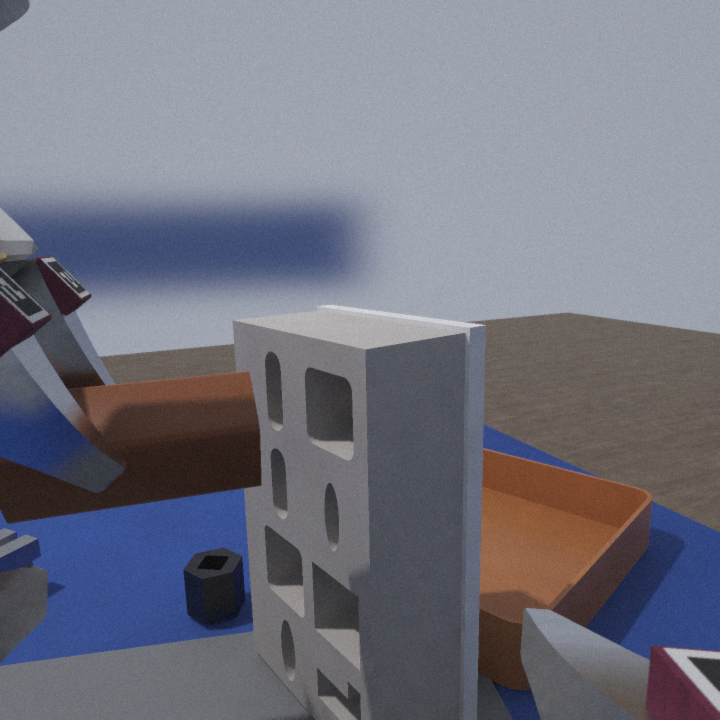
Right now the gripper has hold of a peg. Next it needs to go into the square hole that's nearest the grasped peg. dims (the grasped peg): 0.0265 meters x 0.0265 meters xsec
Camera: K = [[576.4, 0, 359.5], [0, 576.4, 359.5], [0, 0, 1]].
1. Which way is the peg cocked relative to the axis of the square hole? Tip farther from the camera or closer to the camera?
Closer
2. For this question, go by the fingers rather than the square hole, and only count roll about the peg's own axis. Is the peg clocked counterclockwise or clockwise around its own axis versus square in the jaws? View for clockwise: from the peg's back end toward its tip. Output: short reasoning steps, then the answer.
Across its tip, its midline runs from [250, 398] to [261, 461]
Square in the fingers, that would run from [251, 415] to [259, 442]
So it's rolled about 27° clockwise
So: Clockwise
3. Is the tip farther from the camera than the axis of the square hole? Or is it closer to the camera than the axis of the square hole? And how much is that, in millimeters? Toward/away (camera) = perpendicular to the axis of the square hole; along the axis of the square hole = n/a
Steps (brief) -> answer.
Tip at [255, 427], square hole at [328, 412]
Gap along the axis ≈ 28.4 mm
Pushed straight in, it lands at [333, 409]
Its miss has a component of 5.8 px closer to the camera
Scale that way ≈ 1.63 px/mm
Offset = 5.8 / 1.63 = 3.6 mm
So: Closer, 3.6 mm
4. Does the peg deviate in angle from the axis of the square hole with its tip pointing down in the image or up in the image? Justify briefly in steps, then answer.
Tip at [255, 427]
50 mm back along its center line: [72, 450]
If it were straight, that would be at [72, 470]
The difference has a component of 20.8 px up in the image
At about 3.83 px/mm, that's 20.8 / 3.83 = 5.4 mm
Its back end leans asin(5.4 / 50) = 6° that way, so its tip points down in the image
So: Down
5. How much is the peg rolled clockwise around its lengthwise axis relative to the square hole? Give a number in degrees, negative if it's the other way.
27
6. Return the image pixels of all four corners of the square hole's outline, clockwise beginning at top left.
[304, 365], [351, 379], [353, 463], [307, 441]
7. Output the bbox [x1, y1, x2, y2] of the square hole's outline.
[304, 365, 353, 463]
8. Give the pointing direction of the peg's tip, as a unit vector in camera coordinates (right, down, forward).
[0.96, -0.10, 0.26]
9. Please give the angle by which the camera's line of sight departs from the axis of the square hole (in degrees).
58°
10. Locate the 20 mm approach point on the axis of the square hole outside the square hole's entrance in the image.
[275, 425]
